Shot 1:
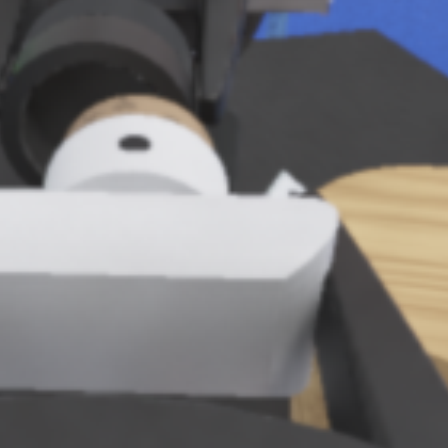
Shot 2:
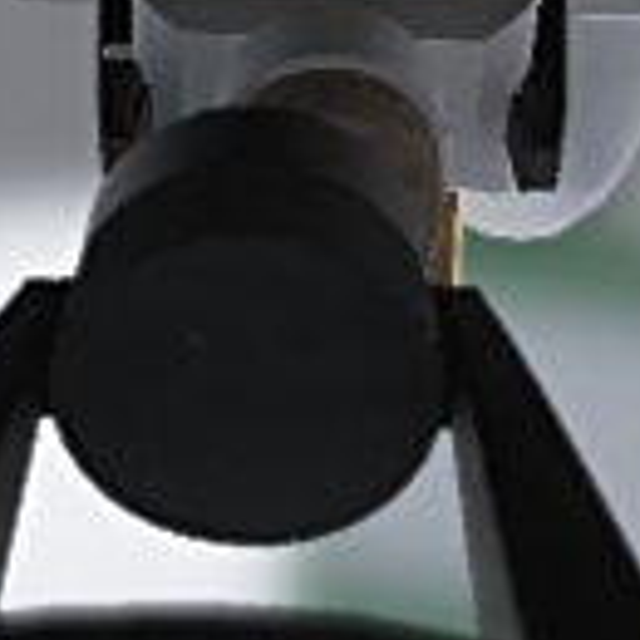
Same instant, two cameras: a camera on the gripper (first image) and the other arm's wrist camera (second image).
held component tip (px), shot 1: [137, 160]
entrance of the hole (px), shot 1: [95, 132]
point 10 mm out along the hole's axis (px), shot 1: [89, 162]
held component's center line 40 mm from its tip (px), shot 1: [128, 325]
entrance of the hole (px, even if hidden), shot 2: [253, 258]
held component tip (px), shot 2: [328, 215]
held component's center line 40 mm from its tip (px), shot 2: [329, 65]
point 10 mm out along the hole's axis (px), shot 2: [255, 209]
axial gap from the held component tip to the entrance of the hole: 8.8 mm
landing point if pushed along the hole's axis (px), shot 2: [330, 259]
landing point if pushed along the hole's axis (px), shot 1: [140, 134]
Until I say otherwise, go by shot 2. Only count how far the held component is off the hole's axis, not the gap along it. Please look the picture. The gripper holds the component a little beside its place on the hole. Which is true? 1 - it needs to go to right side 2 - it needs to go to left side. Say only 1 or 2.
2
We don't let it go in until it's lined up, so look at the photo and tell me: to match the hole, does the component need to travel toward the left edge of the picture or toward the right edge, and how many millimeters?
Toward the left edge, 7.9 mm
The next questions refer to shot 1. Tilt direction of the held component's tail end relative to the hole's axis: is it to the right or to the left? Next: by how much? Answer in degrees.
right, 1°
